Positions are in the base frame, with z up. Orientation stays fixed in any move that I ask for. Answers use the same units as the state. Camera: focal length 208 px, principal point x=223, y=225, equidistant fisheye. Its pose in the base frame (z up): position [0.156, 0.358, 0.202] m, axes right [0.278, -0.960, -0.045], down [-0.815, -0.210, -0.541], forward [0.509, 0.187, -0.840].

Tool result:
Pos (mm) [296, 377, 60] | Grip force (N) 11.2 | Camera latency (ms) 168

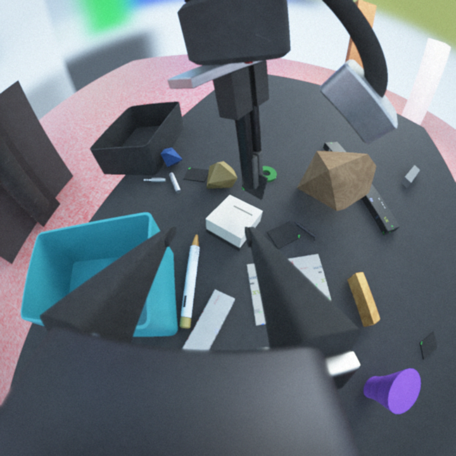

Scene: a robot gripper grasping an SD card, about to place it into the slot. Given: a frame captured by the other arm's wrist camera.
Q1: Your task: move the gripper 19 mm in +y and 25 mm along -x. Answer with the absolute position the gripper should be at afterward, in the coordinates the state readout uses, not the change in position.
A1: [271, 396, 60]
